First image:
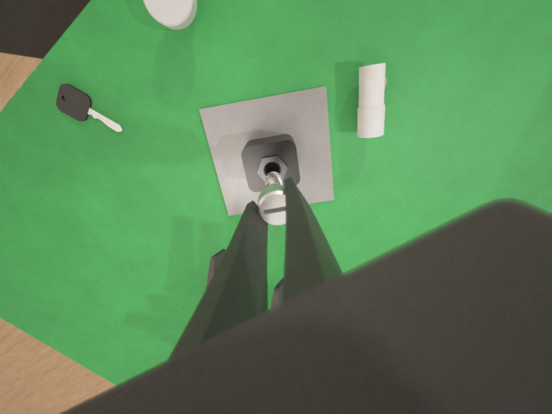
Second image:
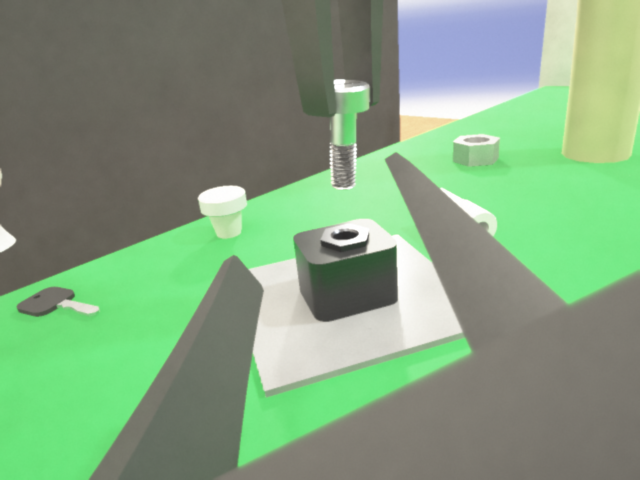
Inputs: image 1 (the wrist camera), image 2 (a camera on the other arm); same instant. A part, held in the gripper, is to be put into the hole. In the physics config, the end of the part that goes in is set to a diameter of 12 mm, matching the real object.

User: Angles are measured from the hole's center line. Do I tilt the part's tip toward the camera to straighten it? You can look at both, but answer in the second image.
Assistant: Yes.

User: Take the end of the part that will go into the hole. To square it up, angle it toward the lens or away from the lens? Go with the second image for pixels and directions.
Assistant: Toward the lens

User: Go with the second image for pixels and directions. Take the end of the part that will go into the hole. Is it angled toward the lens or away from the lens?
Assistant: Away from the lens

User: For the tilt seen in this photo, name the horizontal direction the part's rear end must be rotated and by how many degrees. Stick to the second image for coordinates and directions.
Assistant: Left, 4°

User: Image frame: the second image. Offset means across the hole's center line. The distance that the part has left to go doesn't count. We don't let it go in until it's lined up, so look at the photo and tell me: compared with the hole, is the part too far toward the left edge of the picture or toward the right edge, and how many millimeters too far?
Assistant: Toward the right edge, 1.1 mm

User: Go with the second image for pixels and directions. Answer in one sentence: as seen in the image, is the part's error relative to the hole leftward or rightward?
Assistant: Its error is rightward.

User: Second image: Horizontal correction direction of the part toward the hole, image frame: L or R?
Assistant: L
